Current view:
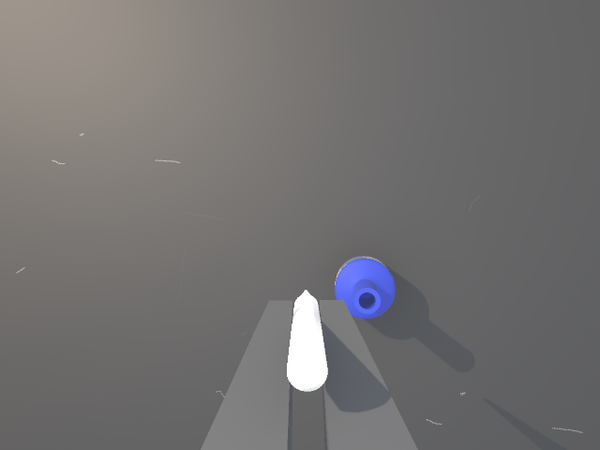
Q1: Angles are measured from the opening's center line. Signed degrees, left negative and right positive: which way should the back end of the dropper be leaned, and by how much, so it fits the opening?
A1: -6°
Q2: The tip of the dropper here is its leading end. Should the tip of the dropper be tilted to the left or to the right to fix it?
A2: The tip should be tilted to the right.
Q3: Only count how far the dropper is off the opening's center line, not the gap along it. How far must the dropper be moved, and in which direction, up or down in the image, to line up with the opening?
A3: 9.6 mm down
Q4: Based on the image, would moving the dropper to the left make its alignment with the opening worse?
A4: Yes
